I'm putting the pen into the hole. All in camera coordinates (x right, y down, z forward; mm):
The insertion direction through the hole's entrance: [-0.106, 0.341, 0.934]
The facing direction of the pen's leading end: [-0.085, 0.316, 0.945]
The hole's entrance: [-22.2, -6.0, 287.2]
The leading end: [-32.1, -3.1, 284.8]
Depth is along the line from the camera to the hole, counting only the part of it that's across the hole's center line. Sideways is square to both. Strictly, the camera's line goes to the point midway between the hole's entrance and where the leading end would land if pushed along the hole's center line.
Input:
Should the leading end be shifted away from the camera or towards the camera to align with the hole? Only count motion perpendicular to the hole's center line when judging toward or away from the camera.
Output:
Away
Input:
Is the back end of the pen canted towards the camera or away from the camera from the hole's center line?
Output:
Towards
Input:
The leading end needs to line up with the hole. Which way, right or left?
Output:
Right
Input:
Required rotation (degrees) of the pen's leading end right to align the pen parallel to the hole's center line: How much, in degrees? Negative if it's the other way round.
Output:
-1
